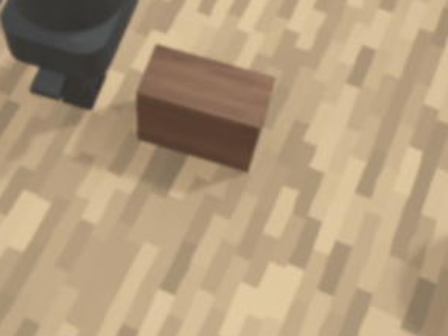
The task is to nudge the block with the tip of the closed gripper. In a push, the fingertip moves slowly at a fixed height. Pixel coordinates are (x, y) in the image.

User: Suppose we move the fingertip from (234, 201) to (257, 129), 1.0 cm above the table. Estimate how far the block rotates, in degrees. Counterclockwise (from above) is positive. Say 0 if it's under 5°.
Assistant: 55
